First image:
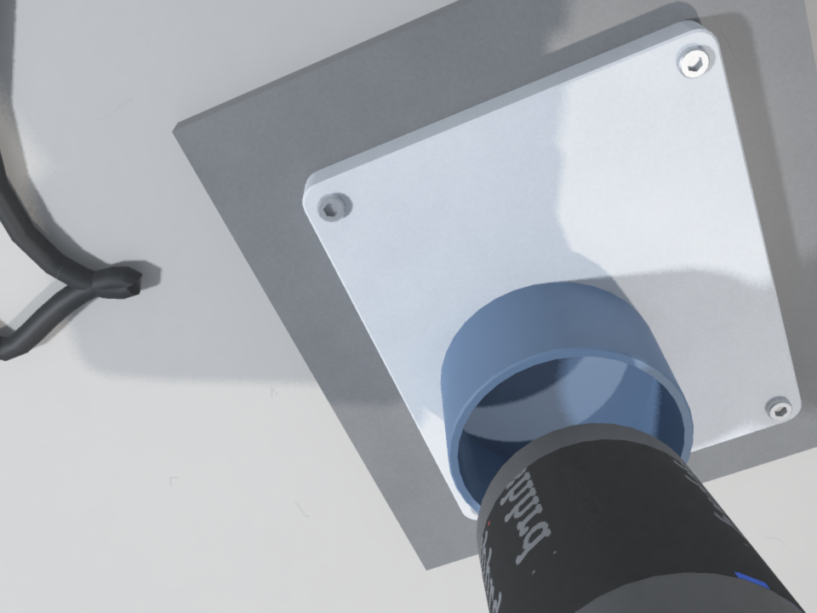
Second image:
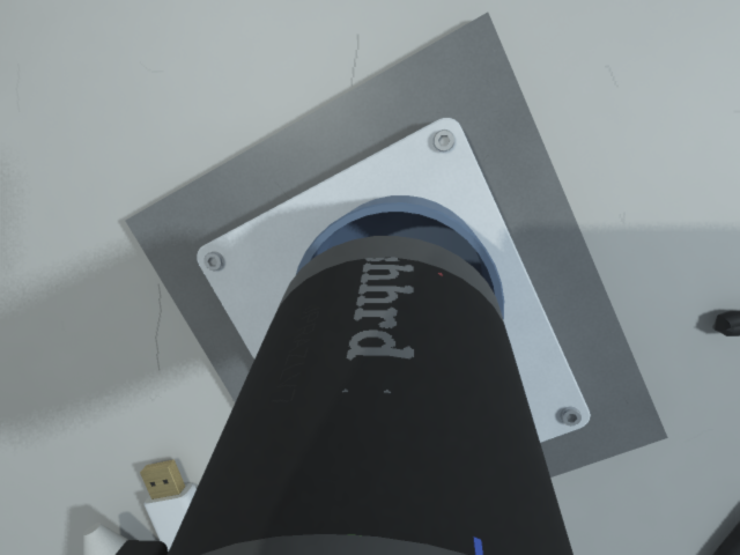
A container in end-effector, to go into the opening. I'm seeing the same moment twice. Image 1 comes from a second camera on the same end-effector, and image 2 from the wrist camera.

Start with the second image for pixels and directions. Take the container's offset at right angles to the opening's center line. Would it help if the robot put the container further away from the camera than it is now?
Yes
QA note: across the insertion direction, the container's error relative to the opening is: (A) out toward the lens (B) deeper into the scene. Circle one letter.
A
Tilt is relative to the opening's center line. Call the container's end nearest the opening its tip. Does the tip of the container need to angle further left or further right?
Further right
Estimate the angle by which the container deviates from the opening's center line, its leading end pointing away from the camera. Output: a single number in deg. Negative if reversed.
-16
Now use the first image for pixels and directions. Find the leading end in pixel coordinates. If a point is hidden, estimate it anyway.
(588, 525)
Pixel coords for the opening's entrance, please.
(570, 451)
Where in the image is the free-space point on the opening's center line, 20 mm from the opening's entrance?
(591, 522)
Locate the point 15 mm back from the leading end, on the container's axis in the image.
(608, 568)
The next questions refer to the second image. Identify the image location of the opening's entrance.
(395, 310)
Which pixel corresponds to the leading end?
(389, 330)
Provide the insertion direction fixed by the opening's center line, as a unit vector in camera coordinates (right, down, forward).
[0.11, -0.24, 0.96]
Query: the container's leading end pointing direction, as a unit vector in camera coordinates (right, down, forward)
[0.08, -0.51, 0.86]
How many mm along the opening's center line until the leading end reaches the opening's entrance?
18.8 mm
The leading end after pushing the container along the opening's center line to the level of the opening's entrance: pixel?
(394, 302)
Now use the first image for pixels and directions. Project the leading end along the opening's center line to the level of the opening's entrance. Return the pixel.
(569, 458)
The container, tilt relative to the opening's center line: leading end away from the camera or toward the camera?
Away
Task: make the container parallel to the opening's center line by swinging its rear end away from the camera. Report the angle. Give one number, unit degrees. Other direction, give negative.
16
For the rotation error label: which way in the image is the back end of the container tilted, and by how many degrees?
Right, 5°
